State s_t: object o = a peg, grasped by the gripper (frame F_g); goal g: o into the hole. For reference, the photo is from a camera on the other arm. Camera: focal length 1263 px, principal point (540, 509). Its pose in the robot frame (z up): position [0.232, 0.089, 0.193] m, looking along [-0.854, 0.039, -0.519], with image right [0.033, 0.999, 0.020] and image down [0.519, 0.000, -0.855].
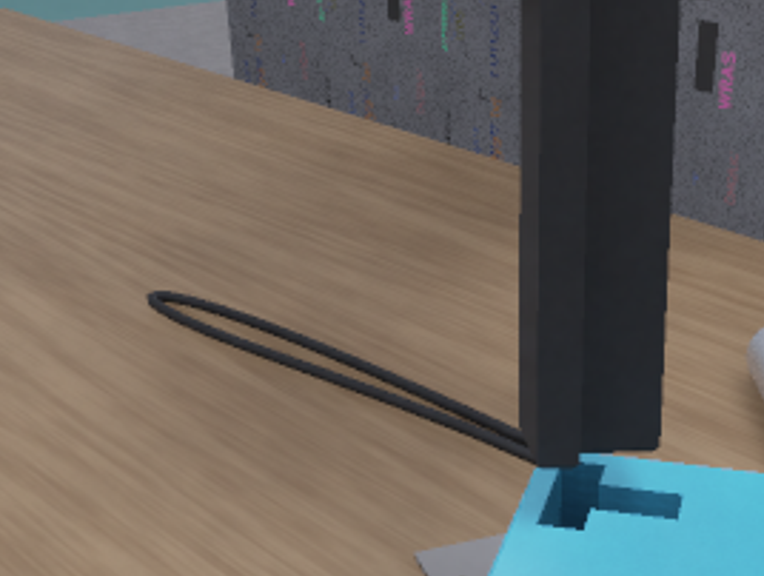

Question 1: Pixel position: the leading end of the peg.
(591, 448)

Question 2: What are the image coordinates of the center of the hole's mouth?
(614, 498)

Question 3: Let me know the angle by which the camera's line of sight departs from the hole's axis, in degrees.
59

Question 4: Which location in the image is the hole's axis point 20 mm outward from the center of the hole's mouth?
(619, 414)

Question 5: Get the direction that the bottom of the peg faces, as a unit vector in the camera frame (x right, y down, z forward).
[-0.01, 0.93, 0.36]

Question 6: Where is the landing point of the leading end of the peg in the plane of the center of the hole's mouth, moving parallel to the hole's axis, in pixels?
(589, 495)

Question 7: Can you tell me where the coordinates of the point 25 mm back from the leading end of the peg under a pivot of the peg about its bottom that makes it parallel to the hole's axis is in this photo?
(596, 337)

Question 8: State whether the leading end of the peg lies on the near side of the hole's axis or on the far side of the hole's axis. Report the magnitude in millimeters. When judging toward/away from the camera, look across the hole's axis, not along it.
1 mm to the far side

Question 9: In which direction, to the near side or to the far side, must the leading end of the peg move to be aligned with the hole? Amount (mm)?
1 mm to the near side

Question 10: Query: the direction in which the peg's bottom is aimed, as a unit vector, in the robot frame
[0.18, 0.00, -0.98]

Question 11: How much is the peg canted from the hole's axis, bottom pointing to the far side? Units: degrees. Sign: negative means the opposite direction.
-10

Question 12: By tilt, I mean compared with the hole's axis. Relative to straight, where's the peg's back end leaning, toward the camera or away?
It's leaning away from the camera.

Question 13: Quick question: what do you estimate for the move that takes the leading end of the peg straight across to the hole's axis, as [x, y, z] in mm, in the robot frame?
[1.5, 5.3, 0.0]

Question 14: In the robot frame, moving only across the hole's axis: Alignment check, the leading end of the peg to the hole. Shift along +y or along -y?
+y

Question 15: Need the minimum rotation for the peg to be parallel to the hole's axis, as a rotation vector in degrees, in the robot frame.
[0, 10, 0]

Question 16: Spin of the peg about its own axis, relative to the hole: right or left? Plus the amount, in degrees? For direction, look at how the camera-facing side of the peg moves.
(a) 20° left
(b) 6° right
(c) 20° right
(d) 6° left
c

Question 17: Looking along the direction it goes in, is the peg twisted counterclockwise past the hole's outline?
Yes.
